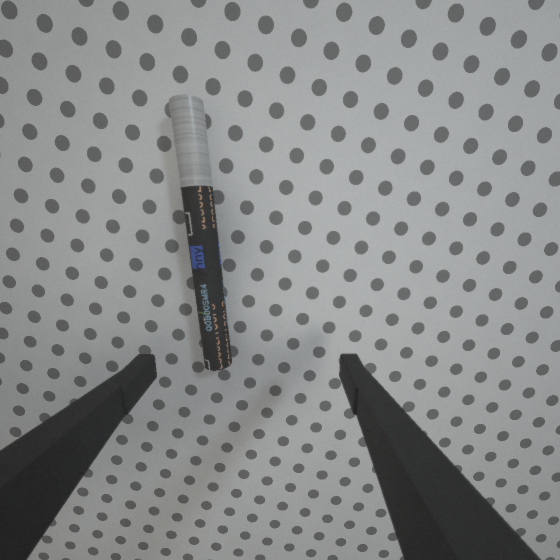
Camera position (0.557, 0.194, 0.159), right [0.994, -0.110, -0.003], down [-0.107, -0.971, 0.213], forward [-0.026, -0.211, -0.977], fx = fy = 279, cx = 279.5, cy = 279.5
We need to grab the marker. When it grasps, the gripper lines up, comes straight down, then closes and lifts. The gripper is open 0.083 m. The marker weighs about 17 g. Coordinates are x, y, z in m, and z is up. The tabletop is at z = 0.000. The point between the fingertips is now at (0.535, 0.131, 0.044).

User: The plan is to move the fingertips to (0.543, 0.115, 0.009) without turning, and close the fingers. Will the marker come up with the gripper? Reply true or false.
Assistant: false

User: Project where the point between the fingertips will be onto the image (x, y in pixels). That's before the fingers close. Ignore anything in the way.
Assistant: (273, 357)

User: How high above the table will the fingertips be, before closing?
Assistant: 0.009 m

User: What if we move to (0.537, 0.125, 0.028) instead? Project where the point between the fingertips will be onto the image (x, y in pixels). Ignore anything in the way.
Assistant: (258, 360)

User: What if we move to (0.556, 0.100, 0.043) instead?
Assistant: (301, 418)
